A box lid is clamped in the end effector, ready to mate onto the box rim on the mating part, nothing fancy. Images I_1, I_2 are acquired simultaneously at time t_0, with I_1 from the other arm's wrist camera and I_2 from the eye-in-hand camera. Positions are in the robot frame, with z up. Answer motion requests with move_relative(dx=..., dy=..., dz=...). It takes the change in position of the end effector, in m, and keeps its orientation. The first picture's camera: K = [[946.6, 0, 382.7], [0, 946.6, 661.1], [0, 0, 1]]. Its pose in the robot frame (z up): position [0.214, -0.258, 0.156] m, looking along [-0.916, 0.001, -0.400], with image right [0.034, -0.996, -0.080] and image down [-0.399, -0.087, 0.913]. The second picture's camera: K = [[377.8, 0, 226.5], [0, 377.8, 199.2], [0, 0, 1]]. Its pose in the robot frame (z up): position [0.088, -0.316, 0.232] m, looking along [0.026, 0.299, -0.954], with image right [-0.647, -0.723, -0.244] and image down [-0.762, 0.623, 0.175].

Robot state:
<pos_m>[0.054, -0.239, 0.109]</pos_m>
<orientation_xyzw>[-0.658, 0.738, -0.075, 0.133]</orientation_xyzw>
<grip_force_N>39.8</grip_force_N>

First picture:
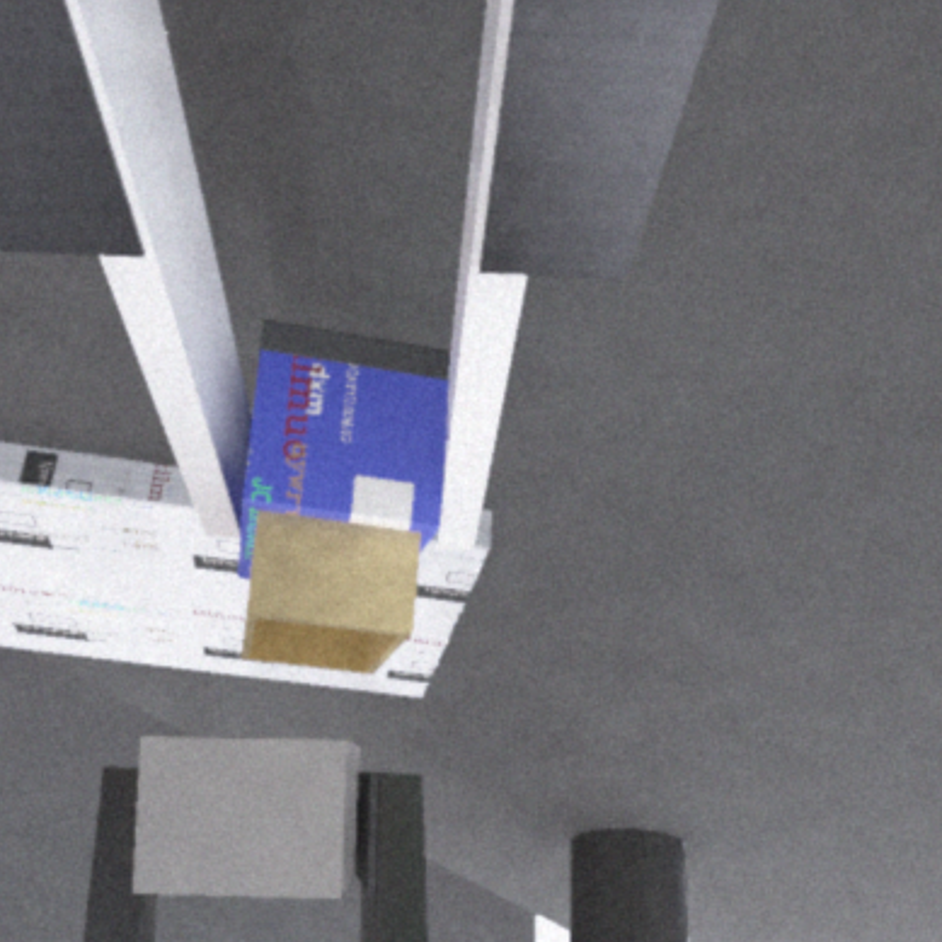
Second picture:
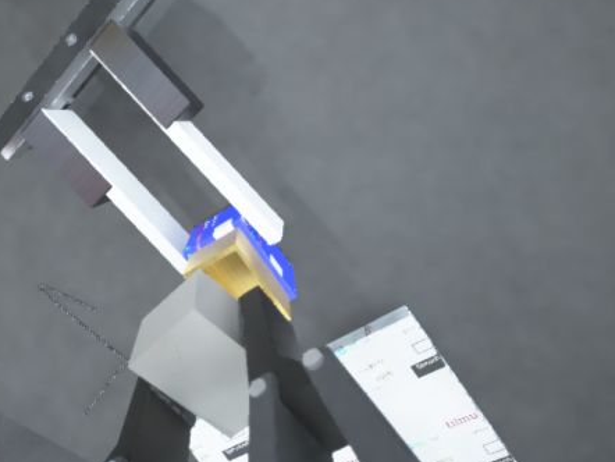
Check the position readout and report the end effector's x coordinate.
0.054
